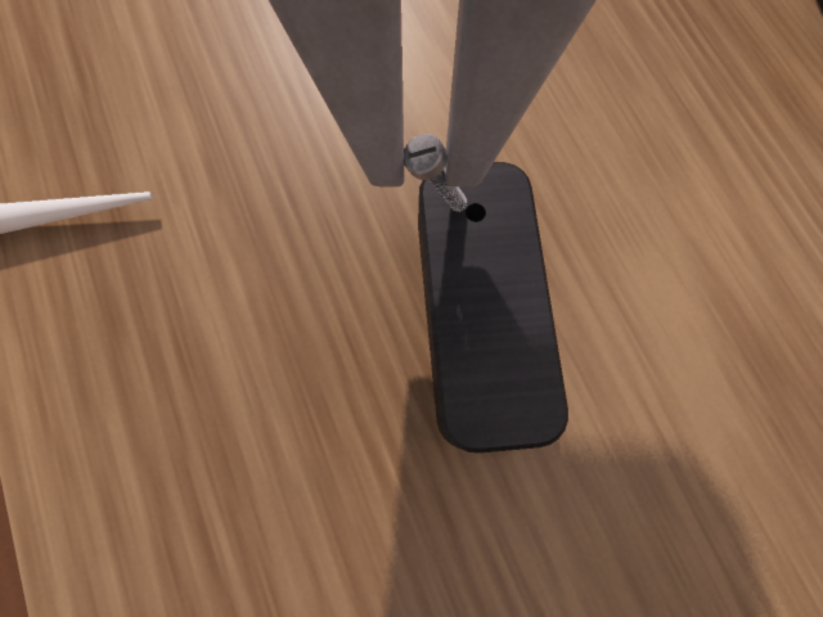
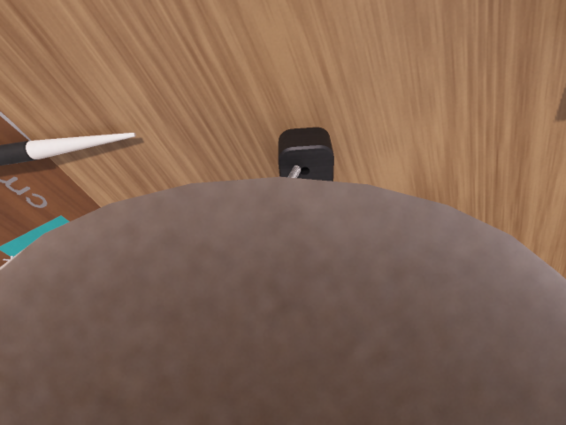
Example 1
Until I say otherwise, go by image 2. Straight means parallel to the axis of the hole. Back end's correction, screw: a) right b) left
a
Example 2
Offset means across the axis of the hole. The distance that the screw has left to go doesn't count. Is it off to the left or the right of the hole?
left
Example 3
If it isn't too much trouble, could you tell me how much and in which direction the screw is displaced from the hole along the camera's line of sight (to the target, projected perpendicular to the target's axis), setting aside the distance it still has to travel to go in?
2 mm toward the camera
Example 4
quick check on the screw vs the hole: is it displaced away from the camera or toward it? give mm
toward the camera, 2 mm
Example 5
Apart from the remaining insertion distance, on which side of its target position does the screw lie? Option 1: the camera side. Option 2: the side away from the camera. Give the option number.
1
